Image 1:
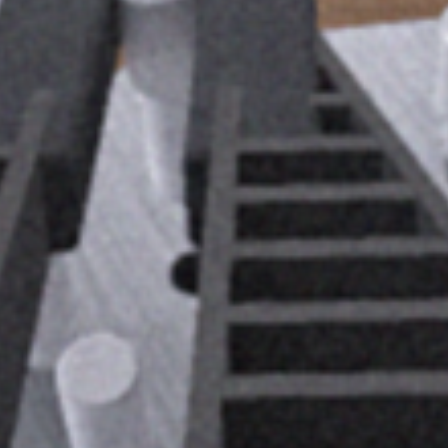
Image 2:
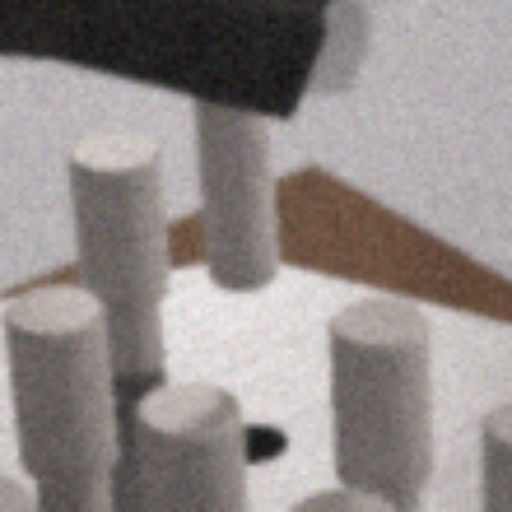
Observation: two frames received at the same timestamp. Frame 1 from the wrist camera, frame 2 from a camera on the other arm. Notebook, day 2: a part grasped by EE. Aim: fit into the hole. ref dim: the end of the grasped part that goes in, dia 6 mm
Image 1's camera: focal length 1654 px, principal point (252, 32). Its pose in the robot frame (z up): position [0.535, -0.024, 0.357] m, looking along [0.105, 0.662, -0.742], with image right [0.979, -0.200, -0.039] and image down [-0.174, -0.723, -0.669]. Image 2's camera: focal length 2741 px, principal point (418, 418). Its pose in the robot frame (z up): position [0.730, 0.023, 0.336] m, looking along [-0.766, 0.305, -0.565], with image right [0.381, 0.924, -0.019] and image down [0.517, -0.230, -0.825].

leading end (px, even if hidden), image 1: (180, 183)
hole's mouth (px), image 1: (196, 272)
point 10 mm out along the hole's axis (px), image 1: (190, 221)
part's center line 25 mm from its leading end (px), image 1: (163, 27)
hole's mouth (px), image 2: (252, 443)
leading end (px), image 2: (244, 277)
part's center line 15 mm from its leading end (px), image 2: (231, 118)
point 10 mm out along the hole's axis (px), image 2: (246, 346)
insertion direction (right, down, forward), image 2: [0.02, 0.82, 0.57]
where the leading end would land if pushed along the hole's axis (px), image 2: (254, 439)
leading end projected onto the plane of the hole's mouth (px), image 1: (191, 271)

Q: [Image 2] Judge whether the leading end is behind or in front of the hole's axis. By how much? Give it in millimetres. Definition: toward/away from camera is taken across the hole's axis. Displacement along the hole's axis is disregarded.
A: behind, 1 mm

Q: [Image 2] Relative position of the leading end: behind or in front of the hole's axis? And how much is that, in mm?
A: behind, 1 mm

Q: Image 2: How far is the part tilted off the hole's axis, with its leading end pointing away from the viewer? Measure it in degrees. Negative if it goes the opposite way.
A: 0
